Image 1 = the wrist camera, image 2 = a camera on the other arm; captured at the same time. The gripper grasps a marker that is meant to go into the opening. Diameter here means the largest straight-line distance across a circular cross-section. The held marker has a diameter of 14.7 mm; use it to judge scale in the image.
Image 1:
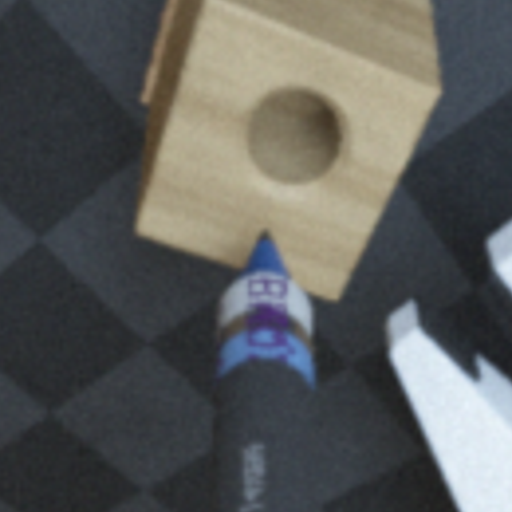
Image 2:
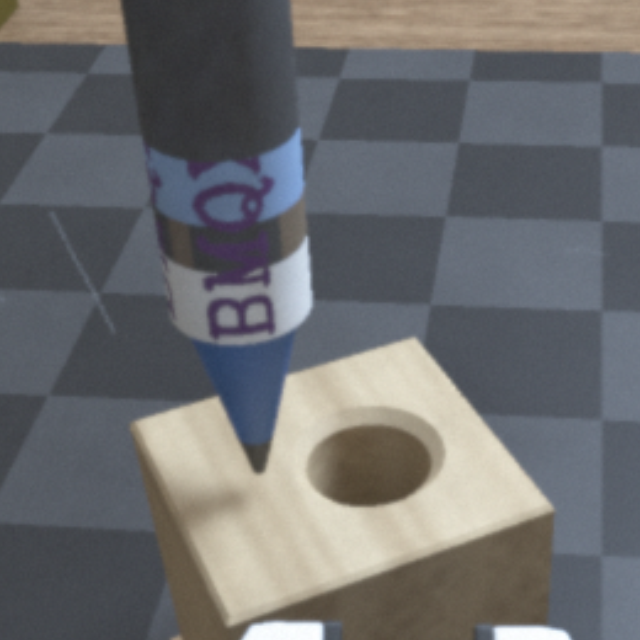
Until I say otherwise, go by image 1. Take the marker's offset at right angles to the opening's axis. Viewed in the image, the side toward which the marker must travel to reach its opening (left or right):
Right
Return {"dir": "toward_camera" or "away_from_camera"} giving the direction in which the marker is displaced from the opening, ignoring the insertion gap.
{"dir": "away_from_camera"}
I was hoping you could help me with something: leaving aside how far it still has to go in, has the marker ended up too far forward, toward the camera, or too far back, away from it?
back
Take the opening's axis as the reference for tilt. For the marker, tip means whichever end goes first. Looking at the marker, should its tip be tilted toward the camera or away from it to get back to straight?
toward
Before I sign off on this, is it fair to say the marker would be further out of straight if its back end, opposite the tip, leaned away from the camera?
No
